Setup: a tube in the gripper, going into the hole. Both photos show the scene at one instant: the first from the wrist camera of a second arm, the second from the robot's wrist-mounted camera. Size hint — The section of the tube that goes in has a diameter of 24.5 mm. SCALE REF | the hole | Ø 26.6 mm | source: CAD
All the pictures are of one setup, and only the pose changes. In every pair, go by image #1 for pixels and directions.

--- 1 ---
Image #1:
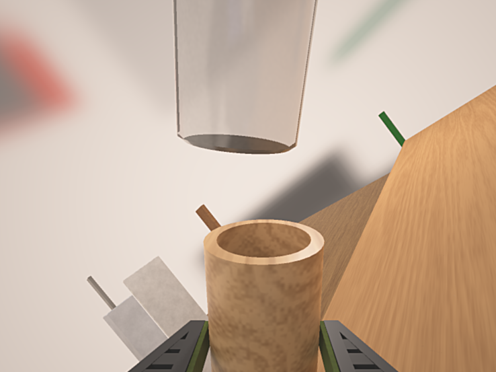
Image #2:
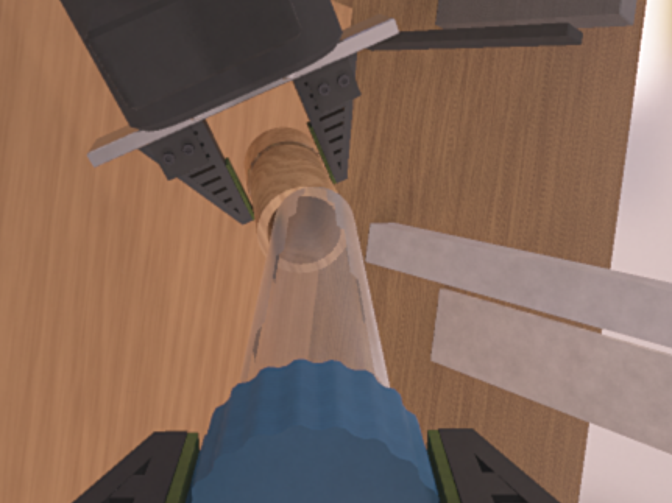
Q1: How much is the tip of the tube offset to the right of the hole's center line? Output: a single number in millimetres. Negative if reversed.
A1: -5.8
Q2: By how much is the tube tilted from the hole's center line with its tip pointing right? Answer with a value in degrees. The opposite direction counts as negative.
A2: -5
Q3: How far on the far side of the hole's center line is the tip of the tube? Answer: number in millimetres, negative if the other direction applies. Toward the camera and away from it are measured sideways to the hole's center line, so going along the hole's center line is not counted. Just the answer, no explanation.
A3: -13.0
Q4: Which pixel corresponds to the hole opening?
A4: [264, 237]

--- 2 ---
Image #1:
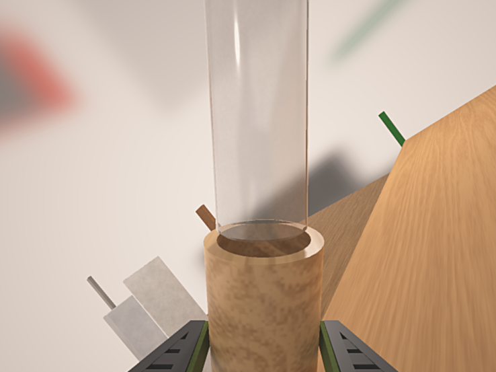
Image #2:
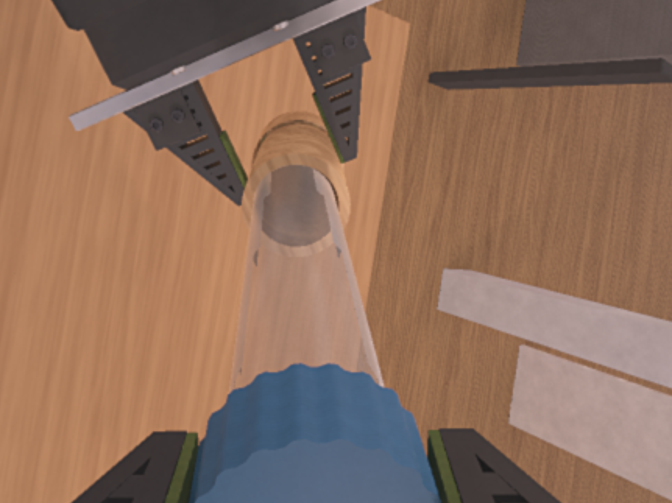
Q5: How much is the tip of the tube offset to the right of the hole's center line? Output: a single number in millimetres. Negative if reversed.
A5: -0.5
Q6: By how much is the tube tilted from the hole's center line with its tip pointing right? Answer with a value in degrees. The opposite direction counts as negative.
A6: 1
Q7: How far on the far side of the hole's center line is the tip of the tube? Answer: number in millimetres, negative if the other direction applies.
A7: -2.5
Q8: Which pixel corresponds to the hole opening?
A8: [264, 237]

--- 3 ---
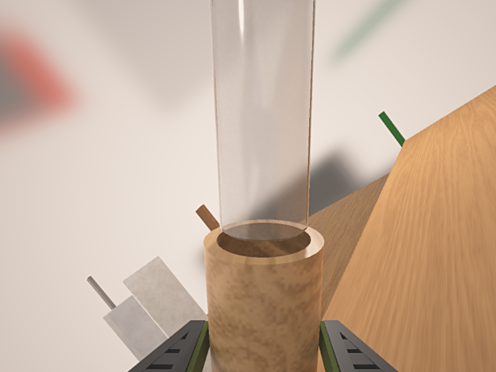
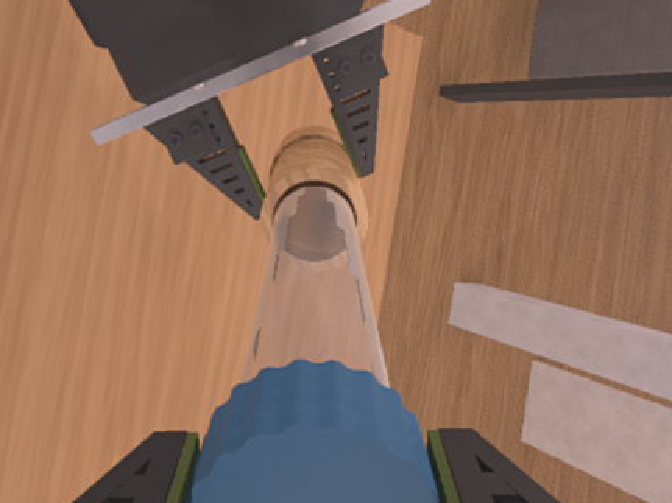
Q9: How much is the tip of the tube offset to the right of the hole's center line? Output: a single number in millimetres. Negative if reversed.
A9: 0.0
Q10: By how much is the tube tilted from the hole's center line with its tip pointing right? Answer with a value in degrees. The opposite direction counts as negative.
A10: 0
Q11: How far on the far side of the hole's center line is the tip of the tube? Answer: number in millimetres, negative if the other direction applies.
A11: 0.0
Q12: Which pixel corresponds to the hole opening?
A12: [264, 237]

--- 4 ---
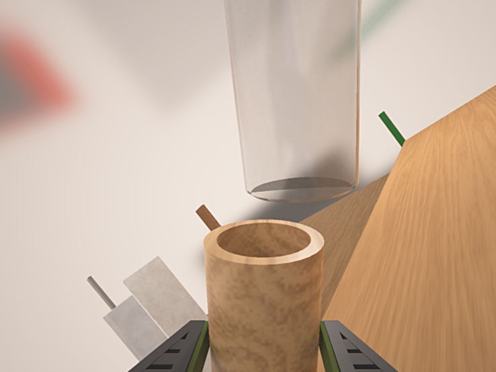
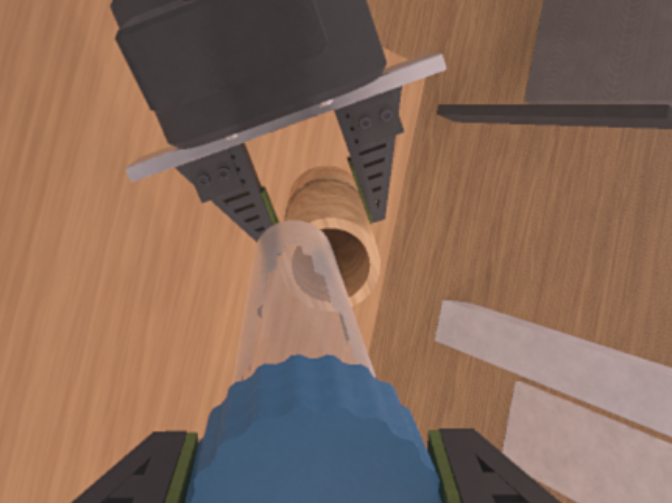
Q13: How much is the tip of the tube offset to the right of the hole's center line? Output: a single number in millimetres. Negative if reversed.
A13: 8.9
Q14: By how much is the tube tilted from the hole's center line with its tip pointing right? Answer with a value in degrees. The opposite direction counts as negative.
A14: 5
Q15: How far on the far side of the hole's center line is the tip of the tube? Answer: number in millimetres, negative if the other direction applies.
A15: -12.0
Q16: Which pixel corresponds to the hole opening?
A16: [264, 237]

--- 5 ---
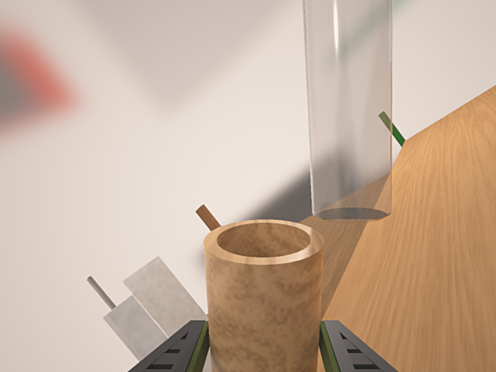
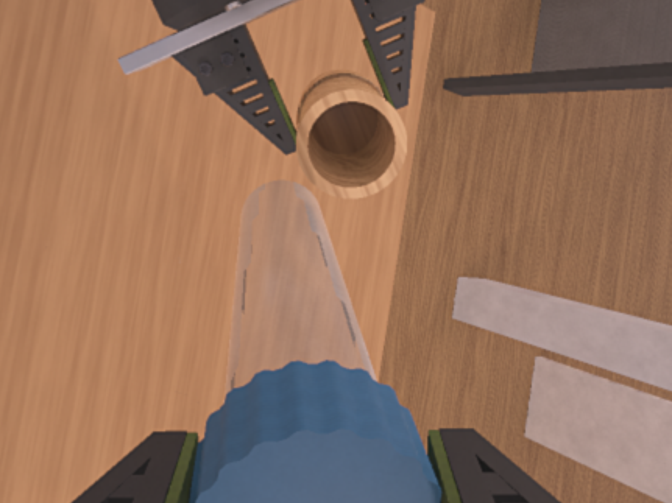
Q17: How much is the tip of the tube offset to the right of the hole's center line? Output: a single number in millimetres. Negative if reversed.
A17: 25.7
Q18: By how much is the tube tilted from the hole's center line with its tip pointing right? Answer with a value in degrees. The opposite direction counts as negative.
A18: 5
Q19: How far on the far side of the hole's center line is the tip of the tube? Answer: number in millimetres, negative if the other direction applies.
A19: 16.6
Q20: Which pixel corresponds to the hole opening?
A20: [264, 237]

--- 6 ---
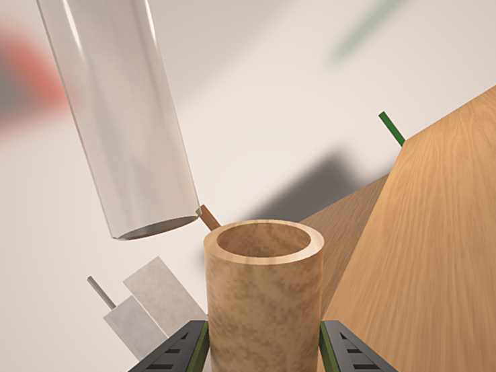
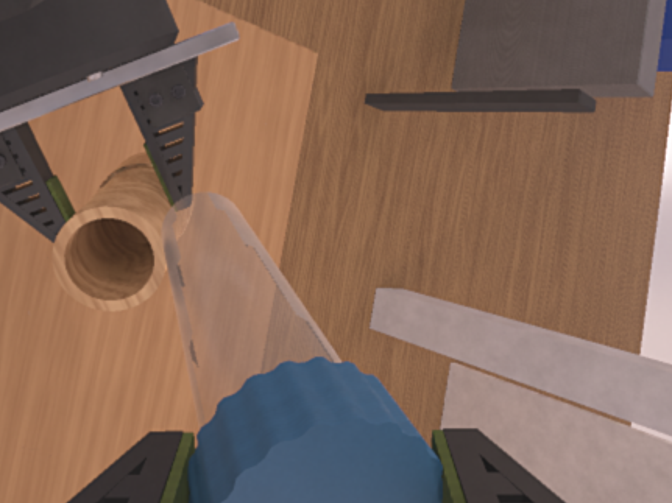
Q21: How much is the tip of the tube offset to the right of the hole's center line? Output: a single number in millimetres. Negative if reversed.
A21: -28.8
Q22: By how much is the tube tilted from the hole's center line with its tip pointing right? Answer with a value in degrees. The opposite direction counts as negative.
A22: 10
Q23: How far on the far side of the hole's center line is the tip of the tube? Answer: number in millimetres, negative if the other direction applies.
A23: 8.3
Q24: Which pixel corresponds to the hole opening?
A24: [264, 237]
